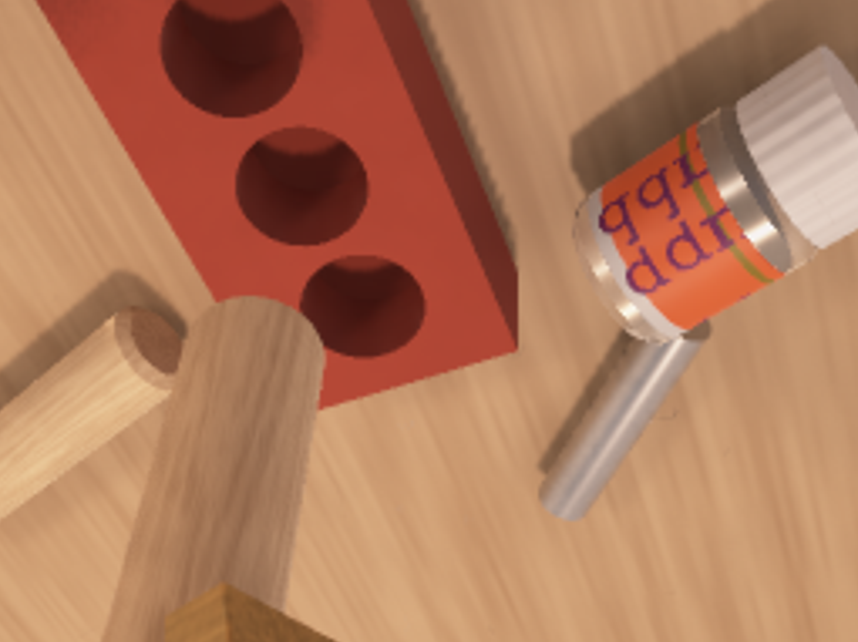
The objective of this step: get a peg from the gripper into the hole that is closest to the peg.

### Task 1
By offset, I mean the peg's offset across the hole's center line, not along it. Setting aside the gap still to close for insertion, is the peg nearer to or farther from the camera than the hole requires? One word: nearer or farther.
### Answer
nearer

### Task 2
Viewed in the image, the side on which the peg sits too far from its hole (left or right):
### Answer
Left

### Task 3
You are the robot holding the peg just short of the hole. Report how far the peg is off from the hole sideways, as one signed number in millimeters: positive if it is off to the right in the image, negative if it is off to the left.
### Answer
-2 mm

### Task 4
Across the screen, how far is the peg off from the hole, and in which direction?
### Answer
2 mm to the left

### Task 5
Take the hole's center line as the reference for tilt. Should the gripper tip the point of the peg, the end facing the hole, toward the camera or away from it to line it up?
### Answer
Toward the camera

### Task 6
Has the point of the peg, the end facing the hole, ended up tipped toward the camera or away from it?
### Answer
Away from it

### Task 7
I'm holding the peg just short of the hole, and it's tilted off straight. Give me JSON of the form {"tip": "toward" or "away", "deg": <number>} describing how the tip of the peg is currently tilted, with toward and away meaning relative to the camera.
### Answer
{"tip": "away", "deg": 2}
